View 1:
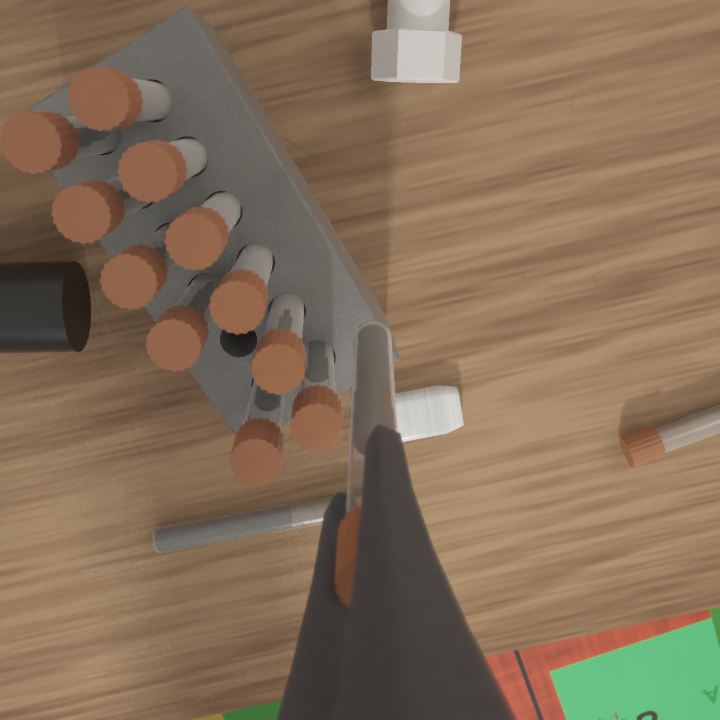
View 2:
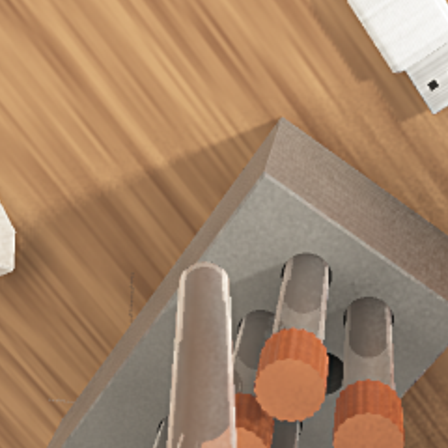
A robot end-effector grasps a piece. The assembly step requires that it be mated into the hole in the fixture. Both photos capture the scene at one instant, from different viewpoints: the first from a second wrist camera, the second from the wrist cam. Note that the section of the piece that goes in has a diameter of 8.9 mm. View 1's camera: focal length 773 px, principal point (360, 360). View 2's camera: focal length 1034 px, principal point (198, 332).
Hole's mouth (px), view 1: (238, 339)
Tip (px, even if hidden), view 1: (372, 336)
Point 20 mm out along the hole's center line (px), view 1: (230, 363)
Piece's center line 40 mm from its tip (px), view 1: (373, 419)
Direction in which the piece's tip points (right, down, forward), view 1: [0.01, -0.43, 0.91]
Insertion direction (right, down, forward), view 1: [-0.05, -0.31, 0.95]
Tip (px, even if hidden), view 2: (204, 283)
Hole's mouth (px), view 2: (322, 373)
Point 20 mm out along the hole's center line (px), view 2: (317, 422)
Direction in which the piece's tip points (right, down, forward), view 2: [0.01, -0.43, 0.91]
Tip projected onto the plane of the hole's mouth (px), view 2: (220, 240)
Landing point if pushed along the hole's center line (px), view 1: (367, 312)
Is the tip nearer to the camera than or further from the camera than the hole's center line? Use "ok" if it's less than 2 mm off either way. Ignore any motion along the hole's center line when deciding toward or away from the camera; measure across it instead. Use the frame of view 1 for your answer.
Nearer
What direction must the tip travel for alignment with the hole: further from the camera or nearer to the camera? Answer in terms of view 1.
Further
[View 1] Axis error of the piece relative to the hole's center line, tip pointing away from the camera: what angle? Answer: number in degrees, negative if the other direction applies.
-7.3
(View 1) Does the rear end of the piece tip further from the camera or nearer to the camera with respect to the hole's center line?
Further
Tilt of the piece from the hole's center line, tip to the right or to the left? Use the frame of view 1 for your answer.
Right
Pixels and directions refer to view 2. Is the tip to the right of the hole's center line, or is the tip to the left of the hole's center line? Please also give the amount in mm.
Left, 25.3 mm
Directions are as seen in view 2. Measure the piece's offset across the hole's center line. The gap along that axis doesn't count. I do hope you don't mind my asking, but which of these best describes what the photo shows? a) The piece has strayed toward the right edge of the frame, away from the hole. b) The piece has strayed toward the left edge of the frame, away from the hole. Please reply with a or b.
b
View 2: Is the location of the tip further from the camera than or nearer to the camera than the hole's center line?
Nearer
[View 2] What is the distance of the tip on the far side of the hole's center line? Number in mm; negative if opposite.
-24.1
